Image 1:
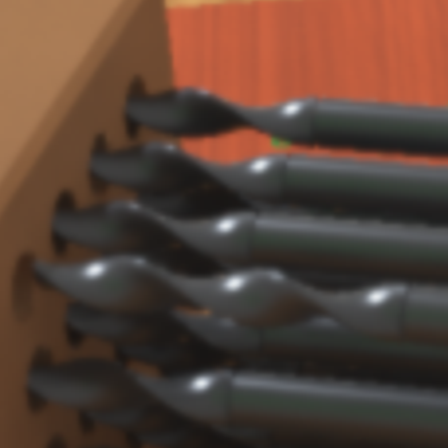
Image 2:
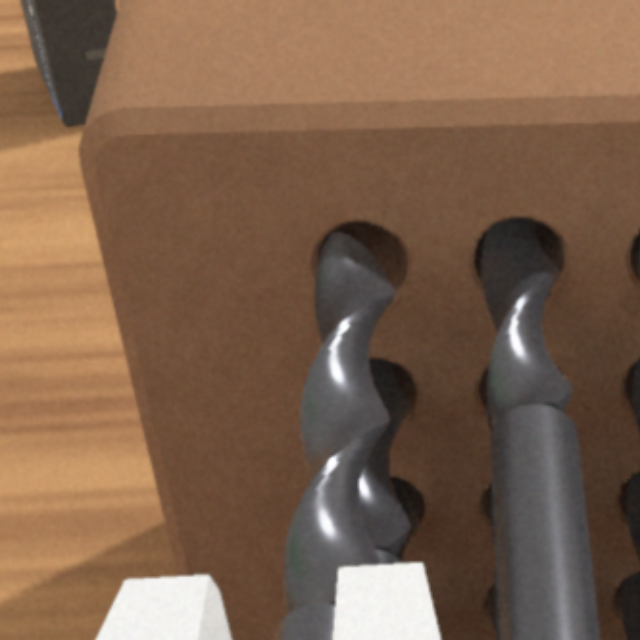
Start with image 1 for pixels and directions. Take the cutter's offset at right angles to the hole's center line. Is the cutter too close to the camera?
Yes.
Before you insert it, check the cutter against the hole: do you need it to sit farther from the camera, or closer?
Farther
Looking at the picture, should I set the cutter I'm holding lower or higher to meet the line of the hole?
lower
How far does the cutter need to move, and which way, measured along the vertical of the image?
1.0 mm toward the bottom
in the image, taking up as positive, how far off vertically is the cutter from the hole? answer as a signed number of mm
+1.0 mm
